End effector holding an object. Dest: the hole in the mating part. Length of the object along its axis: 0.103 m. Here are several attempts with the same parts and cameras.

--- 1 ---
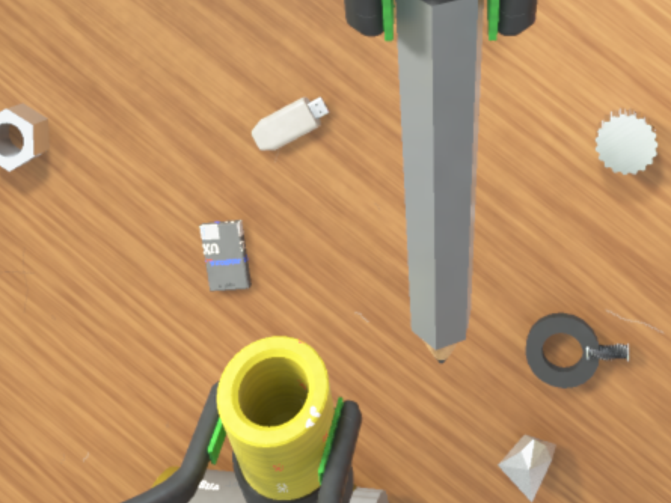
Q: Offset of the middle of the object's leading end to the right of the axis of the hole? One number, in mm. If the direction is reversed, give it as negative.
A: 30

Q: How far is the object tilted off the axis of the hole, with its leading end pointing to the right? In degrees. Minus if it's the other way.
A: 0.0
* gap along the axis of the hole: 12 mm

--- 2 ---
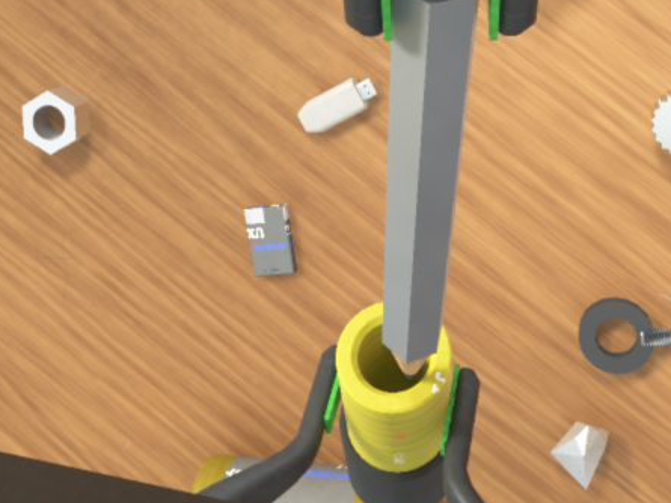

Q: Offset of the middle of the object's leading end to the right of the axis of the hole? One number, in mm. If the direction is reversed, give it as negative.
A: 2

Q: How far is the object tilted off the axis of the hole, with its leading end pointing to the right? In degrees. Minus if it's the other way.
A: -3.4
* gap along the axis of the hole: 0 mm

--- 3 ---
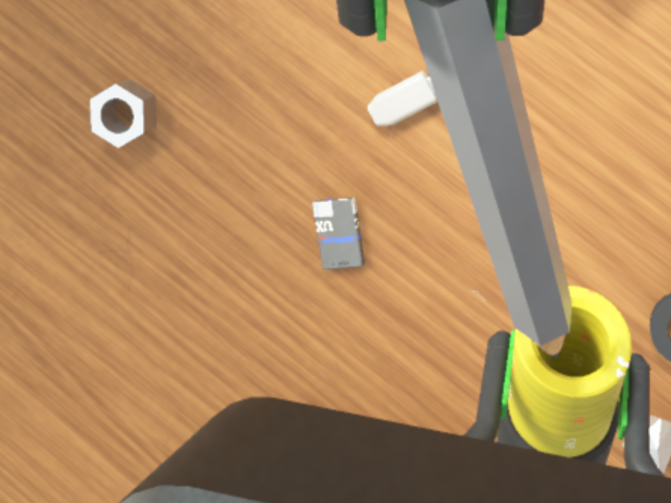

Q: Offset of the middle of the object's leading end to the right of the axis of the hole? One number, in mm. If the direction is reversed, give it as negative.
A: -3

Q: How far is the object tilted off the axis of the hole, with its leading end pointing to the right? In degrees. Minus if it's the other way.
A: 11.3
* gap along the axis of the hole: 0 mm

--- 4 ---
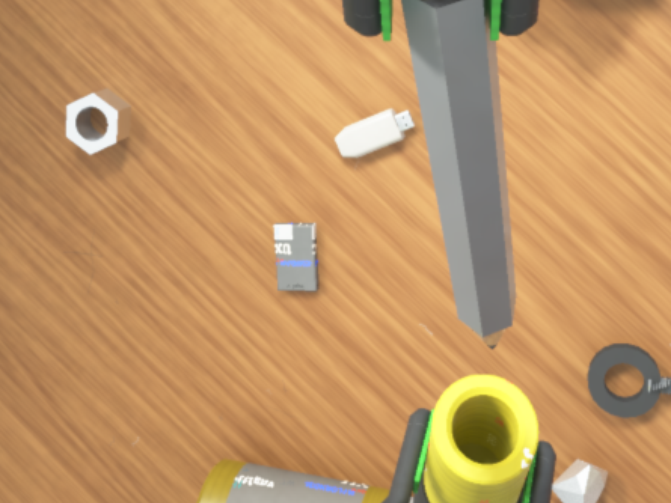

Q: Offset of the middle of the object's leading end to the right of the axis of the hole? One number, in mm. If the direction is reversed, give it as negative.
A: -2

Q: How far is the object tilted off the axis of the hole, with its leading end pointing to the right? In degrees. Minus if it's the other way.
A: 8.6
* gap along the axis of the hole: 24 mm

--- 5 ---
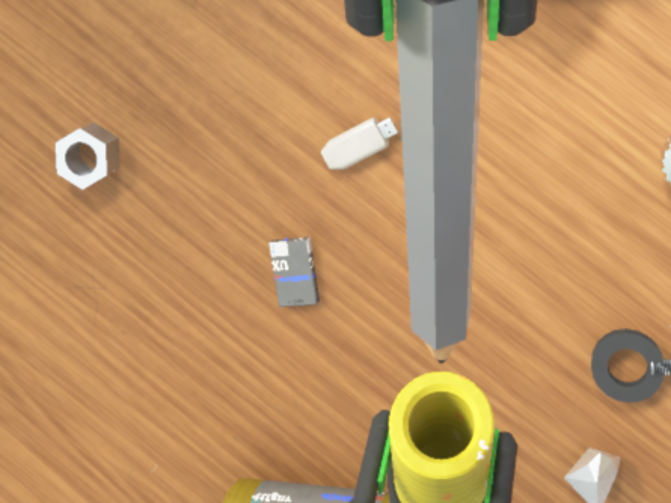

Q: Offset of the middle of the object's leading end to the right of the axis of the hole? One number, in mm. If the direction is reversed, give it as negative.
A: 0

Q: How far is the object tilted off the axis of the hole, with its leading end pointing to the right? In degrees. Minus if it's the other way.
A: 0.0
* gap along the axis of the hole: 27 mm
